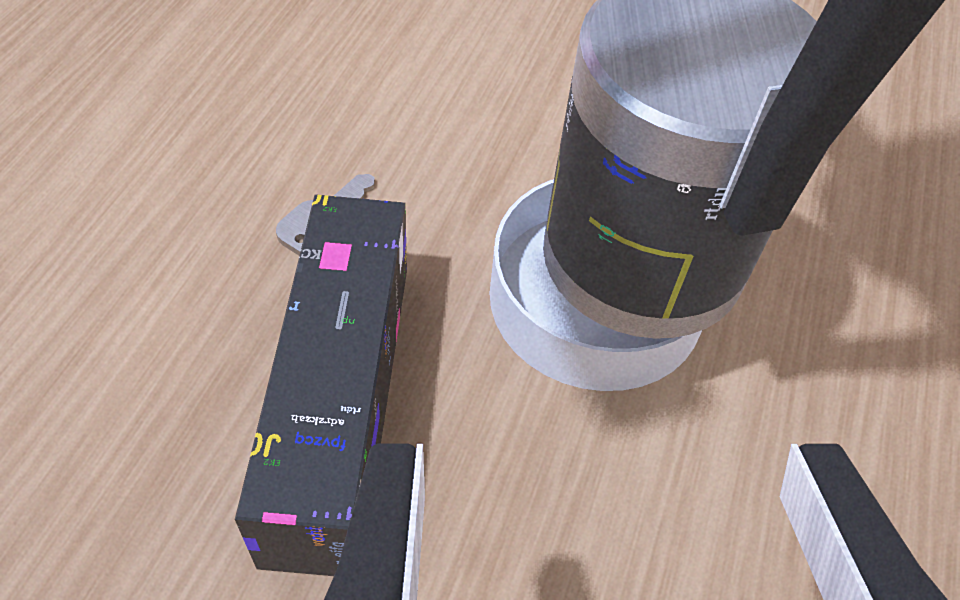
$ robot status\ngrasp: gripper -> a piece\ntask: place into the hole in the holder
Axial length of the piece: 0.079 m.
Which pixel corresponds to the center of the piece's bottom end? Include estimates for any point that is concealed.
(642, 257)
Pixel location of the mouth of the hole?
(607, 256)
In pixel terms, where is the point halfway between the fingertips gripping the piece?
(692, 112)
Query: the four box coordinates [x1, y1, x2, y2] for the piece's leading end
[549, 188, 736, 336]
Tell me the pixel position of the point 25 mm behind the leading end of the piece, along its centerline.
(660, 202)
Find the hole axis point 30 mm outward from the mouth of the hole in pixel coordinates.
(625, 191)
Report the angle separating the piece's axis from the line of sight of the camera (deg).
41
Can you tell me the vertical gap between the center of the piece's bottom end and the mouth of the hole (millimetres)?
10.3
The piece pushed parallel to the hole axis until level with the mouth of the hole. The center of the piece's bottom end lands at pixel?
(635, 278)
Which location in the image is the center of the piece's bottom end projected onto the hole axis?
(613, 235)
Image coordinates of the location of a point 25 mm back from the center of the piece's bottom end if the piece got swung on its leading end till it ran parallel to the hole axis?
(660, 202)
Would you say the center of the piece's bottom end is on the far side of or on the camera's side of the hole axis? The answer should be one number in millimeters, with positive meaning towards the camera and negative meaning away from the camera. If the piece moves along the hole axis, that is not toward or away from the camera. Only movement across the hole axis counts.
5.6
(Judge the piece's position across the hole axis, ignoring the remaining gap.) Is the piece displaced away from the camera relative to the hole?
No
